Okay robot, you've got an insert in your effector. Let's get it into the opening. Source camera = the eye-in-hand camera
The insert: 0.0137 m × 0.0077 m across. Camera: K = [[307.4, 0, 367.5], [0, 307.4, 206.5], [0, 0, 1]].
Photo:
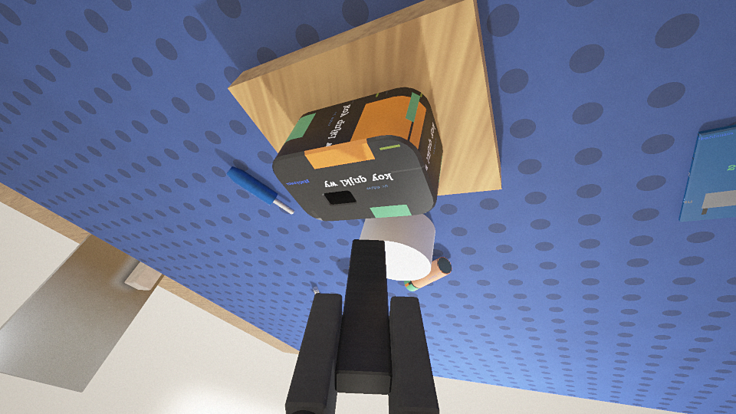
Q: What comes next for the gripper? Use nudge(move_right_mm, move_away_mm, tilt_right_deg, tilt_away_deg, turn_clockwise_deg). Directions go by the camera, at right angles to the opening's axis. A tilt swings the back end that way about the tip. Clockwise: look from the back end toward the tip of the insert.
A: nudge(-18.6, -2.5, -5, 30, -22)
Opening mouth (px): [339, 198]
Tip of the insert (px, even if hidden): [368, 247]
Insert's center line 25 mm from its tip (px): [366, 284]
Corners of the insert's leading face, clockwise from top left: [353, 239], [383, 240], [383, 254], [353, 253]
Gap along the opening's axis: 17.7 mm
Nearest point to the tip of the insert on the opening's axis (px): [327, 230]
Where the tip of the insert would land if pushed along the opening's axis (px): [377, 214]
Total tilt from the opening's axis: 30°
